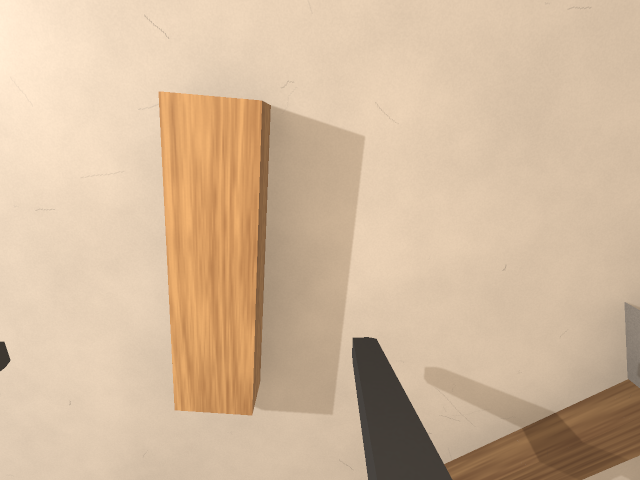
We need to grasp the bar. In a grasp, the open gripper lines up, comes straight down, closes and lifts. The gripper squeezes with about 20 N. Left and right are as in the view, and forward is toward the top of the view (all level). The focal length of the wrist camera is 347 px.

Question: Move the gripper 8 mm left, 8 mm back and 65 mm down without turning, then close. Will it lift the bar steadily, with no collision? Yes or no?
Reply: Yes
